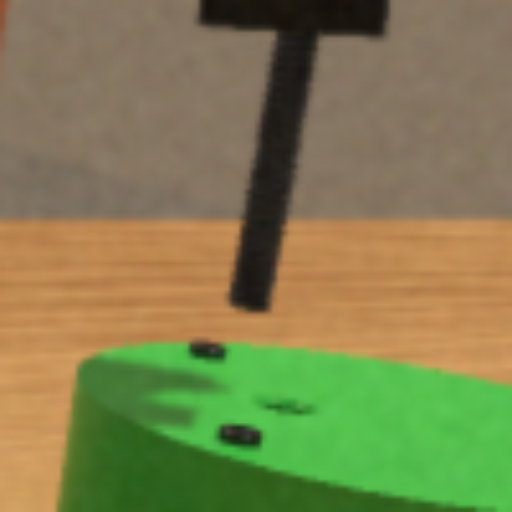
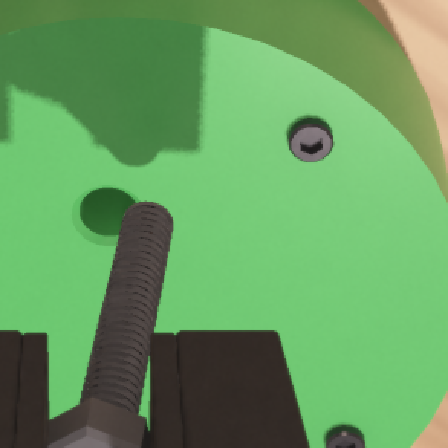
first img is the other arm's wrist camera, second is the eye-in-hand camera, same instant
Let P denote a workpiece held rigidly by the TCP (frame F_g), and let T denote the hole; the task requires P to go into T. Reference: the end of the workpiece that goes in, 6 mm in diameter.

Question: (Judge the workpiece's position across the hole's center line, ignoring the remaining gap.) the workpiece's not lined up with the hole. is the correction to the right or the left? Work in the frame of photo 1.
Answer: to the right
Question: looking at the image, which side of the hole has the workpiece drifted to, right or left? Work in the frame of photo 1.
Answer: left
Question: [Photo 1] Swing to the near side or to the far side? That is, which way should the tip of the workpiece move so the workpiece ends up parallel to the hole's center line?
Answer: Near side
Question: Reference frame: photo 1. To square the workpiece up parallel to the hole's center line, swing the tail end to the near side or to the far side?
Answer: Far side
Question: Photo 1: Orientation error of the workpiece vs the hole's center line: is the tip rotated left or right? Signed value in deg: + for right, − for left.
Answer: -0.8
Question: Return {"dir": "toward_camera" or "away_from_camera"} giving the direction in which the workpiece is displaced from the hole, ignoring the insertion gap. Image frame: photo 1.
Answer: {"dir": "away_from_camera"}
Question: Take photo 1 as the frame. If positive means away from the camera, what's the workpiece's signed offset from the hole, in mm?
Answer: +5 mm
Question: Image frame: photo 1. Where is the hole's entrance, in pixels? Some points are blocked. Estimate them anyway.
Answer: (284, 405)
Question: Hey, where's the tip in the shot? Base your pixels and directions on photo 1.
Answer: (248, 306)
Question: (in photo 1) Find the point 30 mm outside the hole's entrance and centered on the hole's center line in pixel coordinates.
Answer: (326, 167)
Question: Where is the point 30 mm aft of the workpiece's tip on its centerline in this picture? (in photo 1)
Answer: (291, 69)
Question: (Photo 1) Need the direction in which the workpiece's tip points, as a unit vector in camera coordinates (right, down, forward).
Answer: [-0.16, 0.89, 0.42]
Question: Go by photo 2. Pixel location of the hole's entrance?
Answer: (108, 216)
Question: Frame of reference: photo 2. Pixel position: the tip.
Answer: (148, 221)
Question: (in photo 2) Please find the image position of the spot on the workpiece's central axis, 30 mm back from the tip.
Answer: (111, 397)
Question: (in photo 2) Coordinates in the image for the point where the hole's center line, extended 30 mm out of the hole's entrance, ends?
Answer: (92, 376)
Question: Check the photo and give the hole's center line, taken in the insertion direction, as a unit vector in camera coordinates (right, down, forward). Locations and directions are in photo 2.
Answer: [0.06, -0.53, 0.85]
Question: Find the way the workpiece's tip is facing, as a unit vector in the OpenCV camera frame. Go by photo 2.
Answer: [0.15, -0.54, 0.83]
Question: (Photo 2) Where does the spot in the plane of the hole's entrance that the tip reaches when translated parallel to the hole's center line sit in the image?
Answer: (151, 170)
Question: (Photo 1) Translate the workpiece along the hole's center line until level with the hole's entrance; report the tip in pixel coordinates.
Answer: (235, 388)
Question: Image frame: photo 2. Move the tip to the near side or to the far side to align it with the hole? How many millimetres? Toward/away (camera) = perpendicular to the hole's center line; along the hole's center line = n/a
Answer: Far side, 7 mm
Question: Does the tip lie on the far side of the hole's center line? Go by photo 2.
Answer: No
